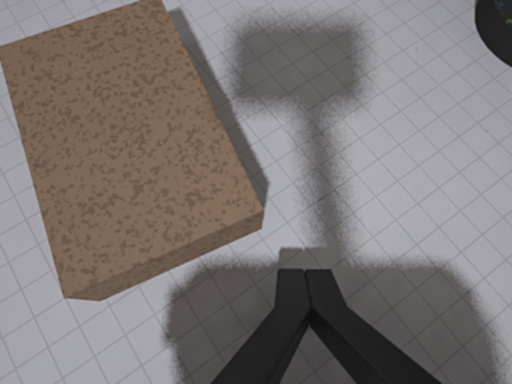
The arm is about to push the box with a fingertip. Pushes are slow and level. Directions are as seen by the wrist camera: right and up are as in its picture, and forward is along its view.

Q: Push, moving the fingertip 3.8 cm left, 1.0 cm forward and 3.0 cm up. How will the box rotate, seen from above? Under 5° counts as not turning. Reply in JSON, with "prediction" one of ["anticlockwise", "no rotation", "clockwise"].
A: {"prediction": "no rotation"}

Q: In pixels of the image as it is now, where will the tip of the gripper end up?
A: (201, 195)

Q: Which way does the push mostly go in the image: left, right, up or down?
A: left

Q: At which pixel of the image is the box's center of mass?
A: (131, 139)

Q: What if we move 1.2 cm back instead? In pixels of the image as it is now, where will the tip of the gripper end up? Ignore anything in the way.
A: (308, 288)

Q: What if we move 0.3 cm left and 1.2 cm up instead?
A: (295, 247)

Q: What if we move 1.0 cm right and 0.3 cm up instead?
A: (330, 271)
